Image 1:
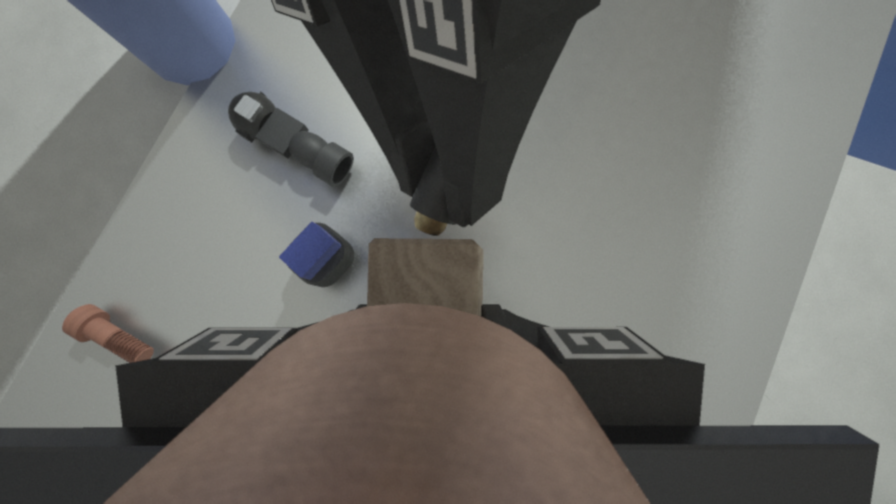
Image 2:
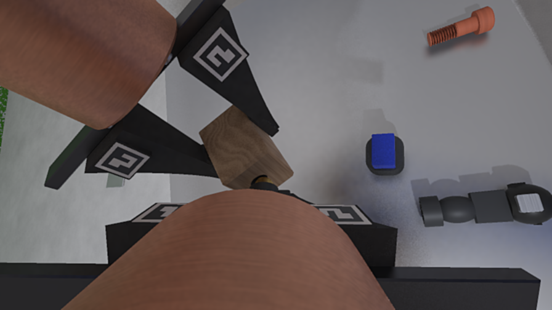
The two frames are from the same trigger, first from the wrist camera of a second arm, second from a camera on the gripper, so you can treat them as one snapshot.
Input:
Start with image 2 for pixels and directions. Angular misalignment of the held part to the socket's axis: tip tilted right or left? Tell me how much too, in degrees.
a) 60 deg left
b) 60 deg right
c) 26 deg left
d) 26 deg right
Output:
d
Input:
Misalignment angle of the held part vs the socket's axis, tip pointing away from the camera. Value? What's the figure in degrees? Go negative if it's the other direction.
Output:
10
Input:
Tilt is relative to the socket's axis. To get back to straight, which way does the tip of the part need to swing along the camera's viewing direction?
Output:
Toward the camera
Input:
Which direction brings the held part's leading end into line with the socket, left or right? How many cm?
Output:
0.21 cm left
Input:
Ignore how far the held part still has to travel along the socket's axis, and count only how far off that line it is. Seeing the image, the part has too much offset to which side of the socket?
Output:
The right
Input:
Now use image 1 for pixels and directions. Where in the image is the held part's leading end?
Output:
(427, 230)
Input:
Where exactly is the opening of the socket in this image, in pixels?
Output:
(436, 242)
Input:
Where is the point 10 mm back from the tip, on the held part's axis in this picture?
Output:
(439, 199)
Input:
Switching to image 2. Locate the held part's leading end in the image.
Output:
(264, 181)
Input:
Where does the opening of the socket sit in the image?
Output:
(259, 180)
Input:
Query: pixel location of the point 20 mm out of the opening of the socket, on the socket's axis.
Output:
(276, 210)
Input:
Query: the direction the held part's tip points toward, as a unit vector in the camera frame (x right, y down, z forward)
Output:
[0.01, -0.76, 0.65]
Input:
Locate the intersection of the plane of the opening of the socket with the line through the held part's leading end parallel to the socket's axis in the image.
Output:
(261, 176)
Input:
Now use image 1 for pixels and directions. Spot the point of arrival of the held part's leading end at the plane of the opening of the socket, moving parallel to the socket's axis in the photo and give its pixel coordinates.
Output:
(426, 241)
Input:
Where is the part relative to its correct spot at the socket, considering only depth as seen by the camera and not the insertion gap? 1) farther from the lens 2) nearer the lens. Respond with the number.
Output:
2
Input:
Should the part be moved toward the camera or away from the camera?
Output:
away from the camera
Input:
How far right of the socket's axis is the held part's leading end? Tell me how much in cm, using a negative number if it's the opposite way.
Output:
-0.30
